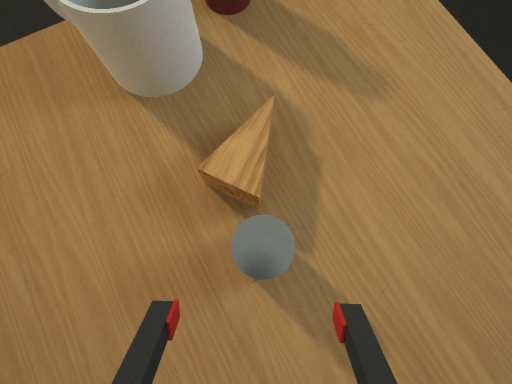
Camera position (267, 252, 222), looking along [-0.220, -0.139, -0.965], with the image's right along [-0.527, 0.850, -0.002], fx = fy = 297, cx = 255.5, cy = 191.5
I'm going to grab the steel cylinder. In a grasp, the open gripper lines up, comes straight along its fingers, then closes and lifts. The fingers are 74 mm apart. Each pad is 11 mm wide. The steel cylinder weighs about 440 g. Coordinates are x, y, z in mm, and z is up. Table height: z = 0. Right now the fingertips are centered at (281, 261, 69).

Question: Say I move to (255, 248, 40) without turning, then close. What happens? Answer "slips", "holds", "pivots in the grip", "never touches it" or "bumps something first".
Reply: holds
